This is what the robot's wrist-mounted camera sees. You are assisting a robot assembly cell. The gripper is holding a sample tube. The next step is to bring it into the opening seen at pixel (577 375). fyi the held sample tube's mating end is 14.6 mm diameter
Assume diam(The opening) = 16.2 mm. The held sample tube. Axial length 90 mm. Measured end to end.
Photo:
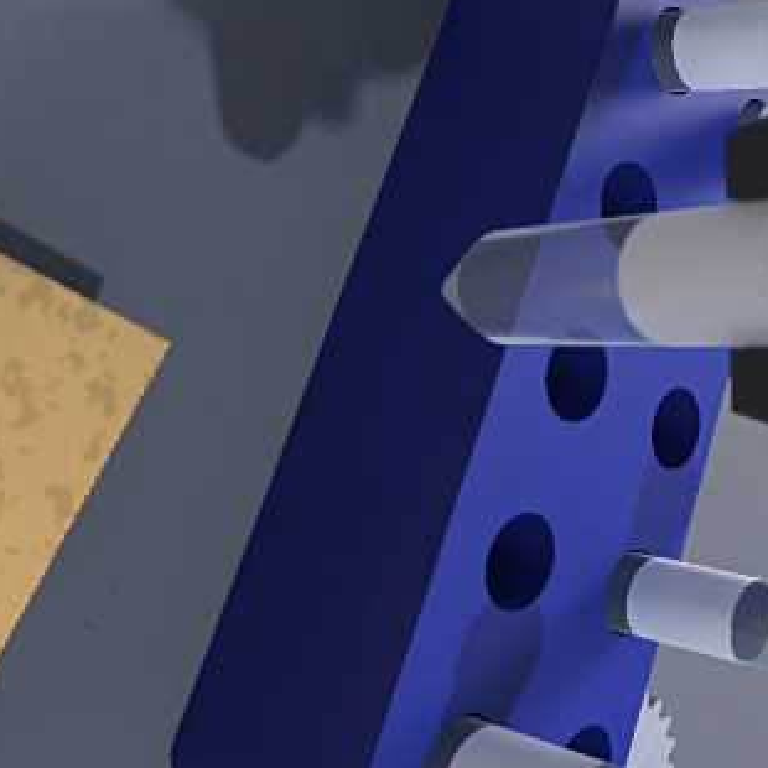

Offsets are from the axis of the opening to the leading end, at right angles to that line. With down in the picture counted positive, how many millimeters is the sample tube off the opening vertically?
-11.1 mm

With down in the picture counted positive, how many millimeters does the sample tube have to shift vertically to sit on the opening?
11.1 mm

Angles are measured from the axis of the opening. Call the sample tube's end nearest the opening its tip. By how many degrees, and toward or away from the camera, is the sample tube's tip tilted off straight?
13.3 degrees, away from the camera.

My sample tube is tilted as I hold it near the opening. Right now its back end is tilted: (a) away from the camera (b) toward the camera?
b

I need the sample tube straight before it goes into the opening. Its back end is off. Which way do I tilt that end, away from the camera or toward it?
Away from the camera.

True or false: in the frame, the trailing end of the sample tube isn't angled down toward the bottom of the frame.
True

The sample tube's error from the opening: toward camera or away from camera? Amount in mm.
Toward camera, 39.2 mm.

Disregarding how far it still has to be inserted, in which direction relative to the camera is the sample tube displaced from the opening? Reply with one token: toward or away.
toward

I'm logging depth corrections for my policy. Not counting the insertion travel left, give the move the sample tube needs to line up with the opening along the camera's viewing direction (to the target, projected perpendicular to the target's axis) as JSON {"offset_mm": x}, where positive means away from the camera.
{"offset_mm": 39.2}
